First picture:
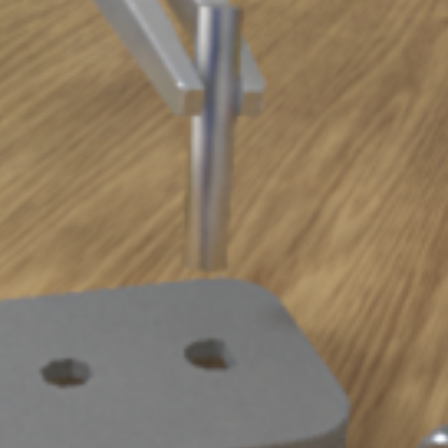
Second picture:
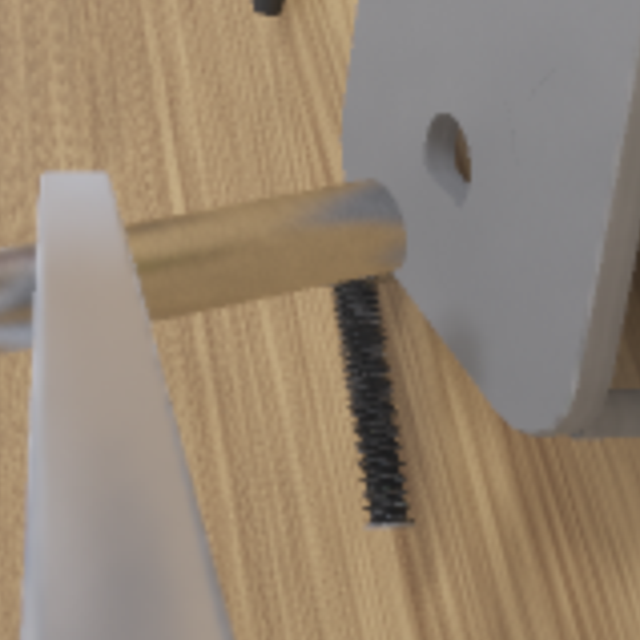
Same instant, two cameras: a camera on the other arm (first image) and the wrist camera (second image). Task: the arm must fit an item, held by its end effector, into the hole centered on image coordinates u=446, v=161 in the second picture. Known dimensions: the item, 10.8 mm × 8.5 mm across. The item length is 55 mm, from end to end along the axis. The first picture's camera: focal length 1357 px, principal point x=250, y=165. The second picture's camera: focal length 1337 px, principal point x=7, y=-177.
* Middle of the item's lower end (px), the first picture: x=206, y=264
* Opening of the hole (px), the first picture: x=213, y=354
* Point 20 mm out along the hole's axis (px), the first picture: x=218, y=269
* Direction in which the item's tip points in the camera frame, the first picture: [-0.07, 0.98, 0.20]
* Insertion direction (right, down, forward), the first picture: [-0.06, 0.92, 0.40]
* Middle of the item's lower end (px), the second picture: x=379, y=225
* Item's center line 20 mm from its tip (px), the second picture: x=227, y=256
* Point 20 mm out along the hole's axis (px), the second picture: x=298, y=161
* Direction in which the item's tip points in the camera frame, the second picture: [0.95, -0.08, 0.32]
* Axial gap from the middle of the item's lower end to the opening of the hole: 14.4 mm
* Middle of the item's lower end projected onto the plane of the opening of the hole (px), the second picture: x=493, y=225
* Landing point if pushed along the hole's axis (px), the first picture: x=202, y=323
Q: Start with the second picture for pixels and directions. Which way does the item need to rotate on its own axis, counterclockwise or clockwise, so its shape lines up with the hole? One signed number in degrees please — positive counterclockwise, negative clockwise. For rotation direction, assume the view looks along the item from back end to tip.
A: 0
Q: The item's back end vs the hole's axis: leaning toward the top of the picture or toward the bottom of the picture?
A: Down
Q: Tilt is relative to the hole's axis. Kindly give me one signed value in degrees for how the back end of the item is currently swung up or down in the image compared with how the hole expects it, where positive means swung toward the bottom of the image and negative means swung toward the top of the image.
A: +9°
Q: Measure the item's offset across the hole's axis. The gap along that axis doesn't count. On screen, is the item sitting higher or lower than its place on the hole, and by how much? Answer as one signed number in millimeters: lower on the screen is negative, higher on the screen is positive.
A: -7.5 mm
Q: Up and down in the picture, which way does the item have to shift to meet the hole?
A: Up
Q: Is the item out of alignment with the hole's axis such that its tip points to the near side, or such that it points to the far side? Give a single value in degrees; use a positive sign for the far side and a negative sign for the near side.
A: +8
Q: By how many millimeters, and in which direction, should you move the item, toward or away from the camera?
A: 10.5 mm away from the camera
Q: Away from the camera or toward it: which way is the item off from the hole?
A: toward
